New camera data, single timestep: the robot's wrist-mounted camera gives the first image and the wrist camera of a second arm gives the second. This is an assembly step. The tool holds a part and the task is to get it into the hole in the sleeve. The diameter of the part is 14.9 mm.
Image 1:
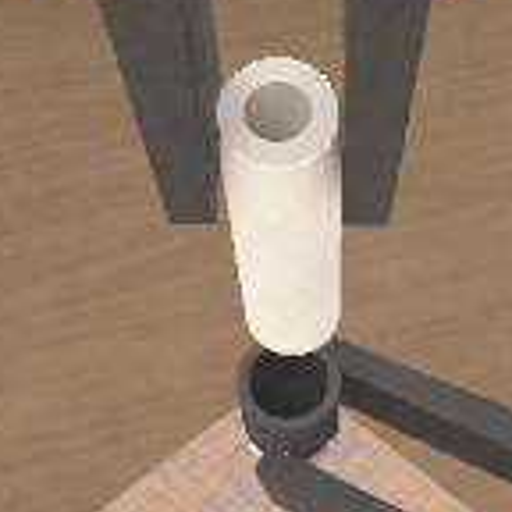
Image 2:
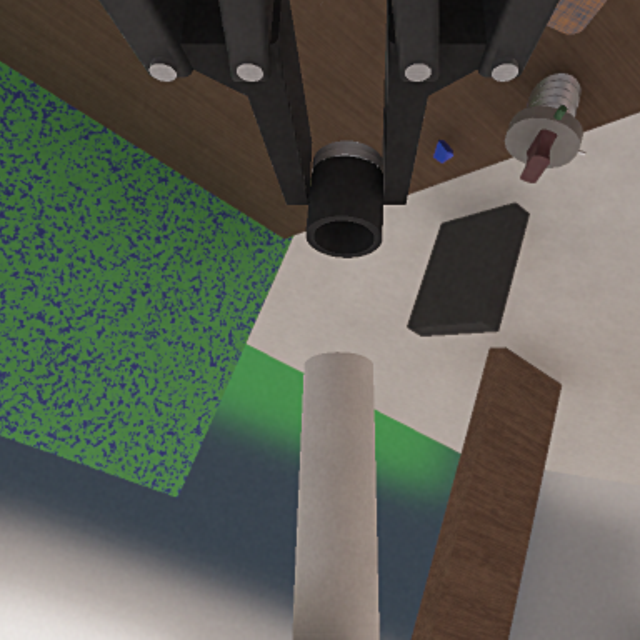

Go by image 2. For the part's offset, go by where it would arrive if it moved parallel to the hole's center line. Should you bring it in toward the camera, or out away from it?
Out away from it
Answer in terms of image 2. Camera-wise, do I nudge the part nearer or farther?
farther
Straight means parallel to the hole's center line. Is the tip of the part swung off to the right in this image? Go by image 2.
No.
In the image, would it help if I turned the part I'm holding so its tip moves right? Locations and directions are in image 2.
Yes
